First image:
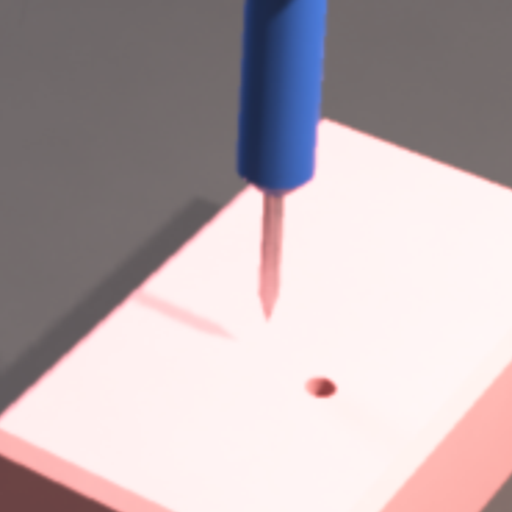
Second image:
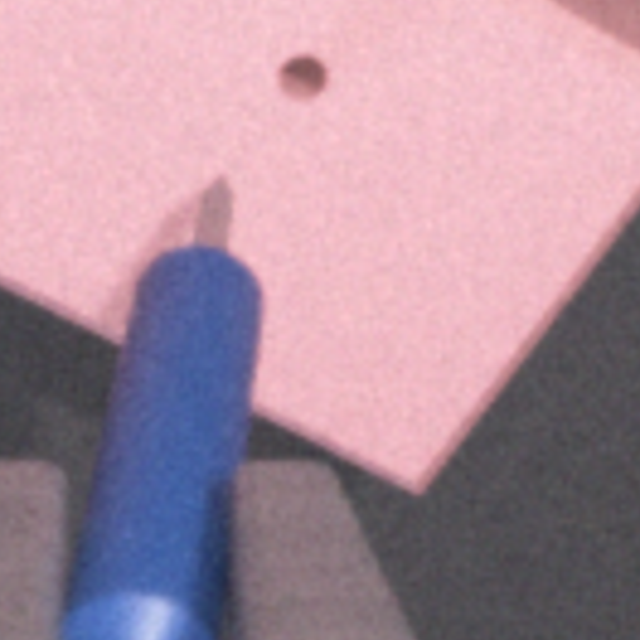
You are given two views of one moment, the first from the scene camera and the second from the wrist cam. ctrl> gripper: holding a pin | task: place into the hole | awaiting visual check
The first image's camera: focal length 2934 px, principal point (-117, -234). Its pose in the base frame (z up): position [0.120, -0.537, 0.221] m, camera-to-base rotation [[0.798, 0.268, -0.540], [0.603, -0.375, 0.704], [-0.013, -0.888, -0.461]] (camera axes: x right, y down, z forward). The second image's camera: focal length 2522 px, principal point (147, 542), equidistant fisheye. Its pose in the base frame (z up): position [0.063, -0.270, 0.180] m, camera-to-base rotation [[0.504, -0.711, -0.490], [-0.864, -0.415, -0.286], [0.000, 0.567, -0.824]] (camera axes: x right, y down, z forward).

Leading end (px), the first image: (267, 321)
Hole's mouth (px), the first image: (320, 387)
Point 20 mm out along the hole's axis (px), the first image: (331, 232)
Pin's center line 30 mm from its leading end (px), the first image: (281, 70)
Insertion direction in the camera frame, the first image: [0.01, 0.89, 0.46]
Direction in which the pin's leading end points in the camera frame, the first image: [0.00, 0.93, 0.37]
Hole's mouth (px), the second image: (302, 77)
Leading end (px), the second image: (222, 175)
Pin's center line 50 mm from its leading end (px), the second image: (146, 596)
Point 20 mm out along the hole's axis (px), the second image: (319, 207)
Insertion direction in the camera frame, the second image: [0.00, -0.57, 0.82]
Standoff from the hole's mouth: 3.8 mm
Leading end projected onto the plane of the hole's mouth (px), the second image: (220, 152)
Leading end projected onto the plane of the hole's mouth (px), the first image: (265, 349)

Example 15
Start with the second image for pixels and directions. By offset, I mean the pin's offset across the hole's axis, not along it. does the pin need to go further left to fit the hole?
no

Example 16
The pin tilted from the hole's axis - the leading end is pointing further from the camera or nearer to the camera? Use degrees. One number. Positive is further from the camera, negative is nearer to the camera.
0.8

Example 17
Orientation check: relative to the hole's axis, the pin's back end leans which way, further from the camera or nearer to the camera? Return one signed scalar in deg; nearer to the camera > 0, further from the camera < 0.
0.8

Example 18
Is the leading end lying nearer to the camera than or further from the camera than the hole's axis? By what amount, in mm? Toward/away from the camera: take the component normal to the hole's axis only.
Further, 5.2 mm

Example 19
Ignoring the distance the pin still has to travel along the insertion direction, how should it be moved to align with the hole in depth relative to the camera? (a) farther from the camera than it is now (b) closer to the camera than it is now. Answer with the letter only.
b

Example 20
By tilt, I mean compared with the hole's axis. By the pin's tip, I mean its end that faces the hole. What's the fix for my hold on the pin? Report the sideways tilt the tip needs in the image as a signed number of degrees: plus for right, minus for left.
-5.9°

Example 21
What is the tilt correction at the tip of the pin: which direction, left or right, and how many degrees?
Left, 5.9°

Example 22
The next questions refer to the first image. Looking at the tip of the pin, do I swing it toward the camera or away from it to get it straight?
Away

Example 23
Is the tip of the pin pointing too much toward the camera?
Yes
